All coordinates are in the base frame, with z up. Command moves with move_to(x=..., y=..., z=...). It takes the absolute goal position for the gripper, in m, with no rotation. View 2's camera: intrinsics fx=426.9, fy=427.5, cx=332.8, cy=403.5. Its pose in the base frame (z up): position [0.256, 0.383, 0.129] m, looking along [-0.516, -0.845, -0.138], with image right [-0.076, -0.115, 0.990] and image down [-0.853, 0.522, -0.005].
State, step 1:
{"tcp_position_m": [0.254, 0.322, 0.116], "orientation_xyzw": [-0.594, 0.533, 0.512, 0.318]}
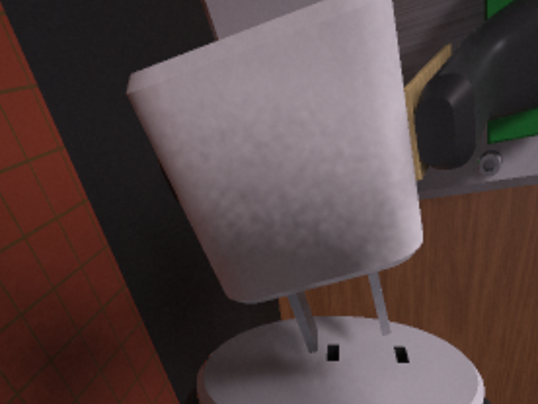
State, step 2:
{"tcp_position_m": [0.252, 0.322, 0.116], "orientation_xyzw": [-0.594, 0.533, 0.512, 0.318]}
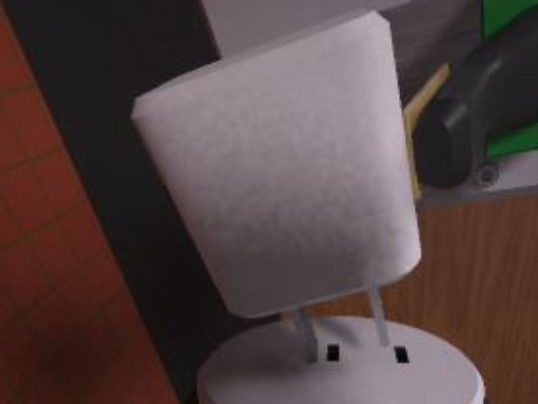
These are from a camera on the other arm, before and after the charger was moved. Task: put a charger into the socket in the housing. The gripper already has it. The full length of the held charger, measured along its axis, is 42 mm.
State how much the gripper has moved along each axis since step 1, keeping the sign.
[-0.002, 0.000, 0.000]
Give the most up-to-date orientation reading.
[-0.594, 0.533, 0.512, 0.318]
